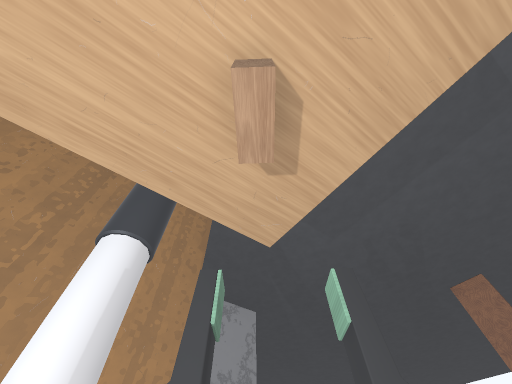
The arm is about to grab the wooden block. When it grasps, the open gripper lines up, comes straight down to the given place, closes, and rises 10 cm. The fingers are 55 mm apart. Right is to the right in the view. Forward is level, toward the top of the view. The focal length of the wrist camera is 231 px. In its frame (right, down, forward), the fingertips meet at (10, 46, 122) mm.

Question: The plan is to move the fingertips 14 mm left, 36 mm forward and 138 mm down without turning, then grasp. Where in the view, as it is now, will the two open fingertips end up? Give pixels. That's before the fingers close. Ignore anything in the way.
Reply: (220, 122) and (280, 122)

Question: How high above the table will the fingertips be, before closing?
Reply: 56 mm

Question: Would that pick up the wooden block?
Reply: No

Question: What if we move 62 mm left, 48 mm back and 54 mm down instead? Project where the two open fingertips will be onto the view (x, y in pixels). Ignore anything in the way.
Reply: (161, 255) and (227, 255)

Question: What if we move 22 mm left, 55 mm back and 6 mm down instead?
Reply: (199, 318) and (278, 317)
